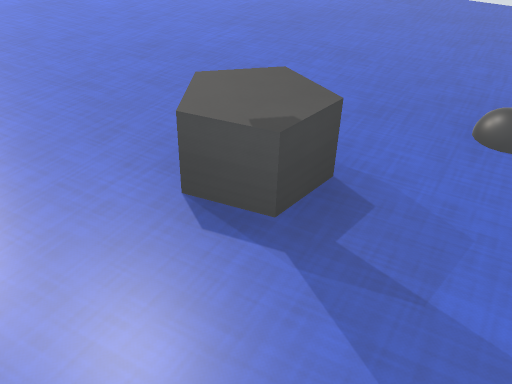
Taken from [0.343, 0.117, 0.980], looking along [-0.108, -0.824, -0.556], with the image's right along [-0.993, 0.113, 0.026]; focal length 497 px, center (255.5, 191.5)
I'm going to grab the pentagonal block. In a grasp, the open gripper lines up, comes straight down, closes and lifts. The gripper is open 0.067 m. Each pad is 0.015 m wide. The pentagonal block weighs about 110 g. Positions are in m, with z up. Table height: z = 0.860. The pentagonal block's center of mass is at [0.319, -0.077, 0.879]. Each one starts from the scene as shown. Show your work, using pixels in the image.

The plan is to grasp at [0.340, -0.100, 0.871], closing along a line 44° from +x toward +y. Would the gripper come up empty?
Open fingertips: [152, 153] and [251, 107]
Their height above the table: 0.011 m
Way in: clear.
The fingers overlap it by 0.027 m from their tips.
They meet a corner or a slope.
That's too steep for friction to hold.
Answer: Yes.

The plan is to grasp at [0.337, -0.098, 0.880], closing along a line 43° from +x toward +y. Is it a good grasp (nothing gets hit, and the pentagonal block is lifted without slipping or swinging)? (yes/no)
Open fingertips: [155, 137] and [257, 93]
Their height above the table: 0.020 m
Way in: clear.
The fingers overlap it by 0.018 m from their tips.
They meet a corner or a slope.
That's too steep for friction to hold.
Answer: no
